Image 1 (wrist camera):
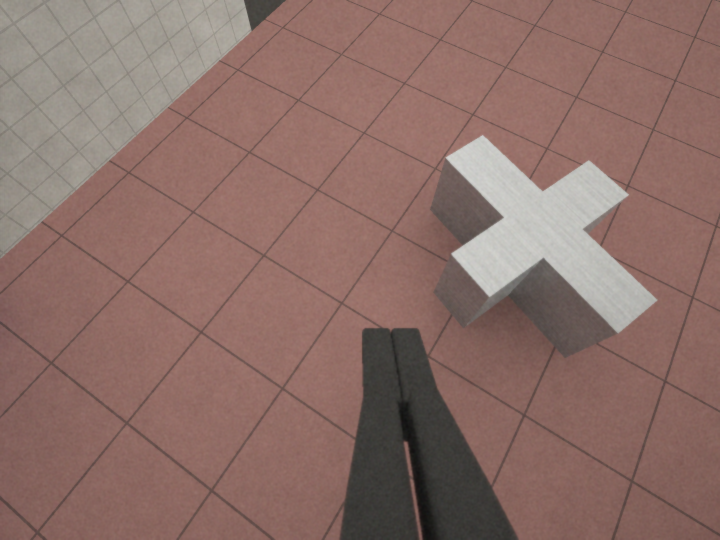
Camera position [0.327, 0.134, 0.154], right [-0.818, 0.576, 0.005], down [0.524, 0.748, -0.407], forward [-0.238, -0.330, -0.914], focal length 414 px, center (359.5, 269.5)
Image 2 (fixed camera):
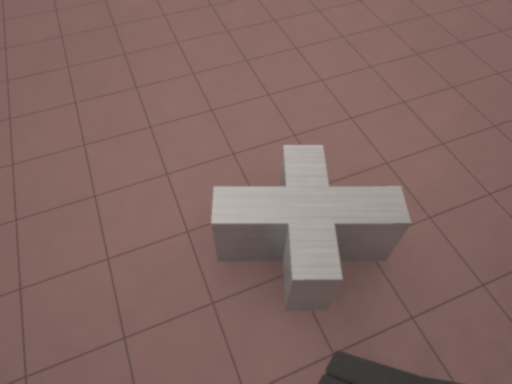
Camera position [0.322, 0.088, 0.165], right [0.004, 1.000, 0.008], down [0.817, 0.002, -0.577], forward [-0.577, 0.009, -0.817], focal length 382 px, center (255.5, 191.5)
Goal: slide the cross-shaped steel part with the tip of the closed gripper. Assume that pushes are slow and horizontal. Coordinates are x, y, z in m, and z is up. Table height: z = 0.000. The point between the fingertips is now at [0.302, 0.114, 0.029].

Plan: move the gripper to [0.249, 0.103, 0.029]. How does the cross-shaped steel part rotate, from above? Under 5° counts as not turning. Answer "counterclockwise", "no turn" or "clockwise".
clockwise

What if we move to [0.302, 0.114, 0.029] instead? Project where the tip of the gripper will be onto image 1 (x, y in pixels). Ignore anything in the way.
[389, 345]
